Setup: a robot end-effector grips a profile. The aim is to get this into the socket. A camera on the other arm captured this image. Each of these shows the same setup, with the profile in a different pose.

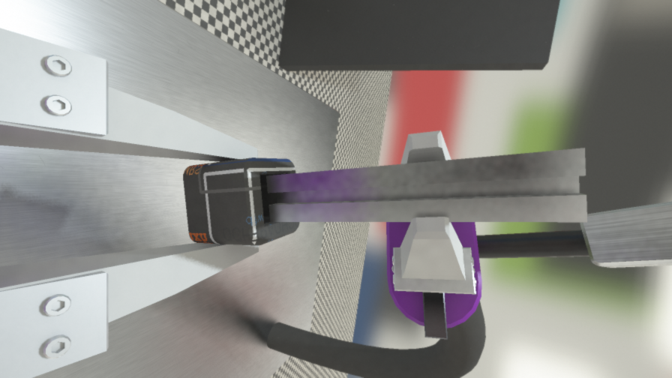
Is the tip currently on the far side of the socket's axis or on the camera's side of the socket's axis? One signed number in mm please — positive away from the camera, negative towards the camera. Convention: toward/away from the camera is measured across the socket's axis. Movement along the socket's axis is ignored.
0.1
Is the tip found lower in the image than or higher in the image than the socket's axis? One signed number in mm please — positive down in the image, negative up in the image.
0.1
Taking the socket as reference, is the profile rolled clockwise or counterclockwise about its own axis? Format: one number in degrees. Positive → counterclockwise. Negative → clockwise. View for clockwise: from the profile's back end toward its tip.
0

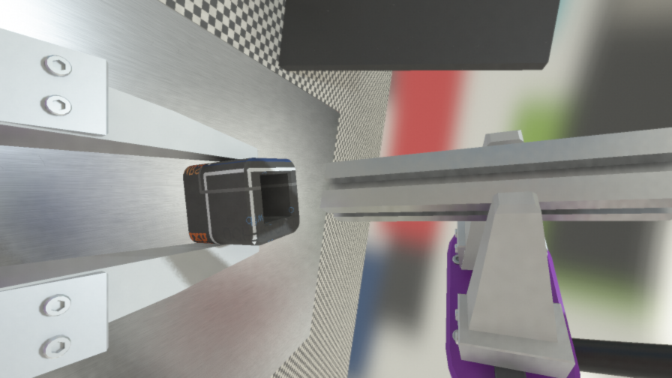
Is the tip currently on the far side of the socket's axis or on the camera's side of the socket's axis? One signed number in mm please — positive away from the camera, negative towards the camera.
3.4
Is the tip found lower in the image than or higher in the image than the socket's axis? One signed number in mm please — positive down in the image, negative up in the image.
-0.2
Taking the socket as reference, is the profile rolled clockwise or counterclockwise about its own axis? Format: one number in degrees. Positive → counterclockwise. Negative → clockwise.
-26

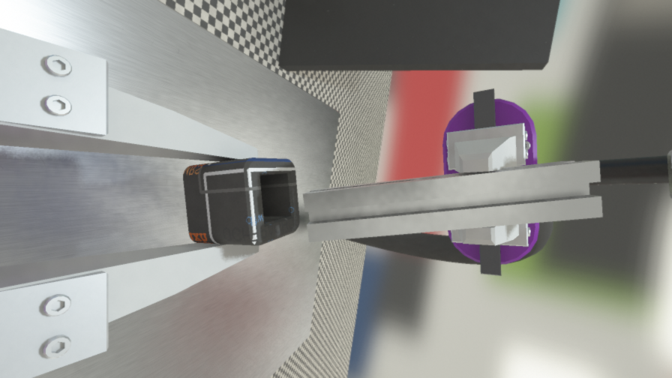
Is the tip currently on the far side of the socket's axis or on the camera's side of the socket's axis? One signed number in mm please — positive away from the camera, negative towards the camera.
0.8
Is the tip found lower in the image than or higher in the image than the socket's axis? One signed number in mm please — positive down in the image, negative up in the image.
6.3
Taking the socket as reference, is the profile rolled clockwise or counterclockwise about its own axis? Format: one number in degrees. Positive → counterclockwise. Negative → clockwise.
2

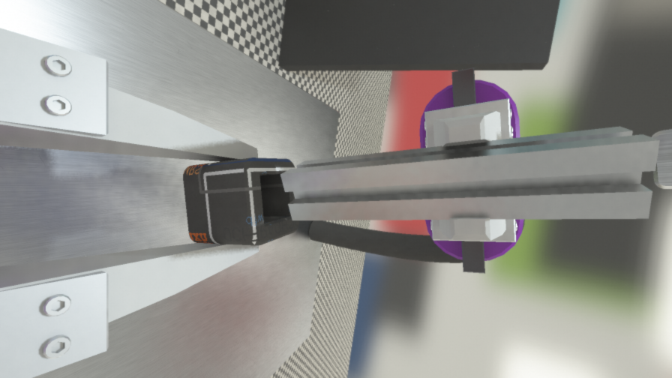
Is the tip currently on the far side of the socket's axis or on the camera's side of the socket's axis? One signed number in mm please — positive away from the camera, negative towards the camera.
-3.0
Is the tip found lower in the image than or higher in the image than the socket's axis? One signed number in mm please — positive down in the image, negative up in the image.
-2.1
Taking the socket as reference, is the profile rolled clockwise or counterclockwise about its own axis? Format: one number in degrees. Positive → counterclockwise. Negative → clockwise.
16

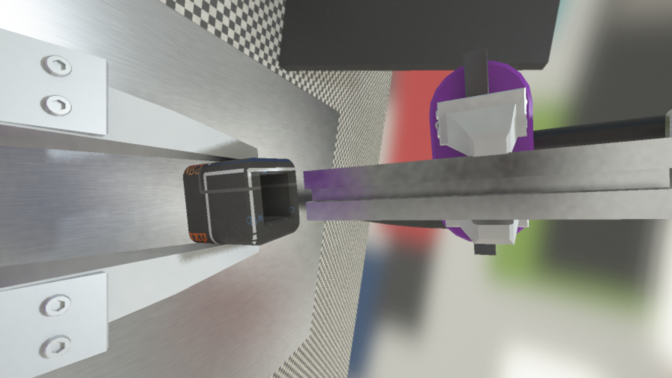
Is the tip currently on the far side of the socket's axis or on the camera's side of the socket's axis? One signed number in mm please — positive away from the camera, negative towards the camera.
0.0
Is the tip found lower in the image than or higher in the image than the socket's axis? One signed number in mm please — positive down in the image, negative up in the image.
-0.3
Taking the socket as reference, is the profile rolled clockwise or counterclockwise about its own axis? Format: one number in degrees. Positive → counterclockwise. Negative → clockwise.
0

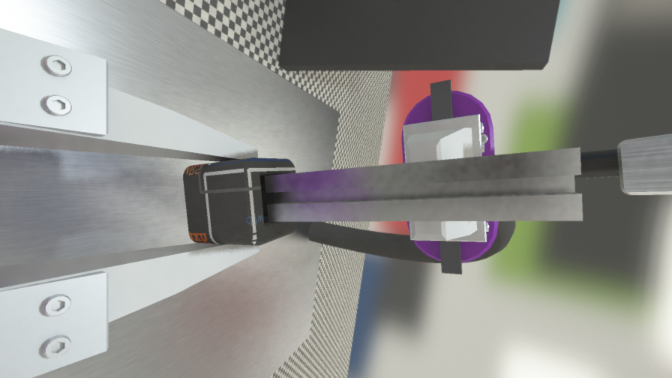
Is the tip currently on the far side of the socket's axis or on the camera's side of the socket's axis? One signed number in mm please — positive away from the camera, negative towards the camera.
0.0
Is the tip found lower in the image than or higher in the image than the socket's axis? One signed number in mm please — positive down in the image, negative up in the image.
0.0
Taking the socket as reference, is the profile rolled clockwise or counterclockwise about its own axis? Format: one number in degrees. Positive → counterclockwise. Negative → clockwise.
0

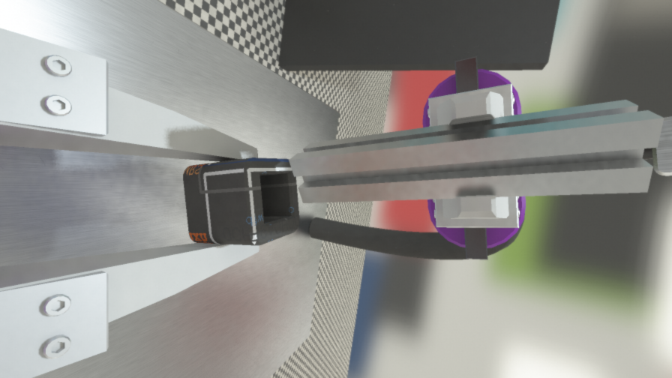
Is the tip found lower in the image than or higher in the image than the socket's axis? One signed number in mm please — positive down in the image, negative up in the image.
-7.6
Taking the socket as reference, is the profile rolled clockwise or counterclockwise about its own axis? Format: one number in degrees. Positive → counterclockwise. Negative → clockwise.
23

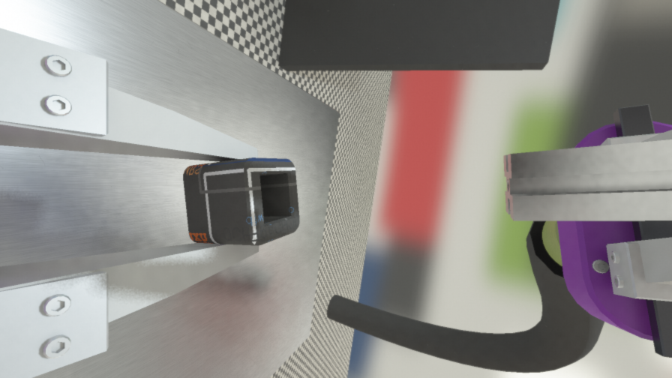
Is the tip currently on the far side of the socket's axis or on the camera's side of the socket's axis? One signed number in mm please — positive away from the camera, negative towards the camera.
0.3
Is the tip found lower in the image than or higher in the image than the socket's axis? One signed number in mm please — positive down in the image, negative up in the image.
0.0
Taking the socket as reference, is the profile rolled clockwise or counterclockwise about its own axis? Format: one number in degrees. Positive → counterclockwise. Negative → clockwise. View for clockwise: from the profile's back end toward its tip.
0
